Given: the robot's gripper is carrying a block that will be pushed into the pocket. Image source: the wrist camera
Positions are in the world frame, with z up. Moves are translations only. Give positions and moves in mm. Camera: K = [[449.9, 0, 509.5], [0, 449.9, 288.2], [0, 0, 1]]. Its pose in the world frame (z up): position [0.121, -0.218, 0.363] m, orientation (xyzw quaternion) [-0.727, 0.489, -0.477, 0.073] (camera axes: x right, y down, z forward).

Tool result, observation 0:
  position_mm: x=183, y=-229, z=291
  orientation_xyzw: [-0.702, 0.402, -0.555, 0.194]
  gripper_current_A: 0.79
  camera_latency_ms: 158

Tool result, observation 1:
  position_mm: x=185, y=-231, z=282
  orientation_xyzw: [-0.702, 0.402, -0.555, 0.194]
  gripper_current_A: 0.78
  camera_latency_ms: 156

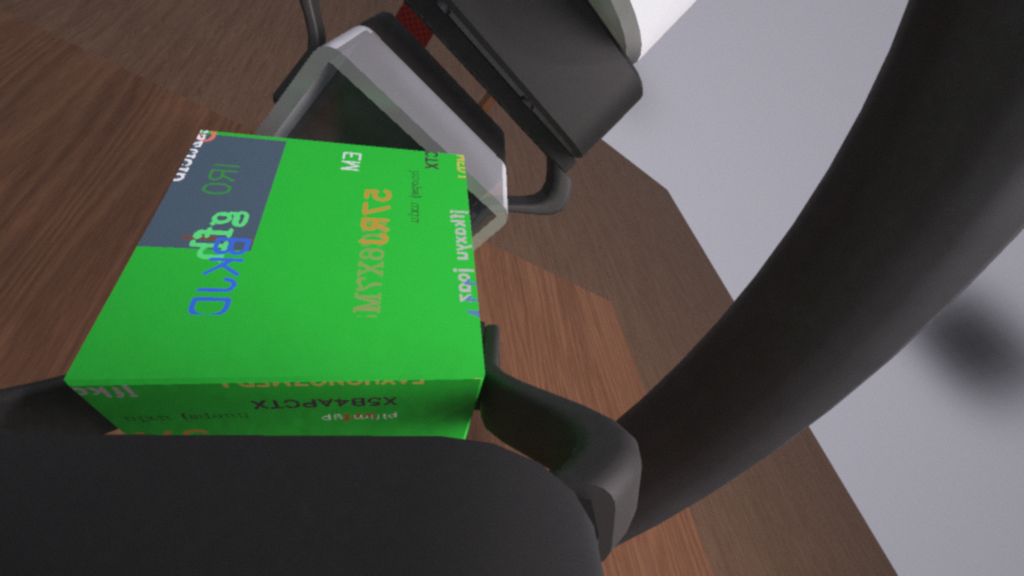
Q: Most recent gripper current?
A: 0.78 A
